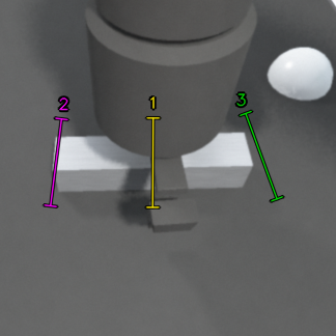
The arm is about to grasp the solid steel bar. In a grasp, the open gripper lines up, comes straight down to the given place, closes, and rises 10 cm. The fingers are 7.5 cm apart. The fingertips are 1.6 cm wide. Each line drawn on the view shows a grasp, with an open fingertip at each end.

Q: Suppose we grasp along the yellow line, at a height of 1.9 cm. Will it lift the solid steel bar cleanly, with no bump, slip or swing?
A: Yes.
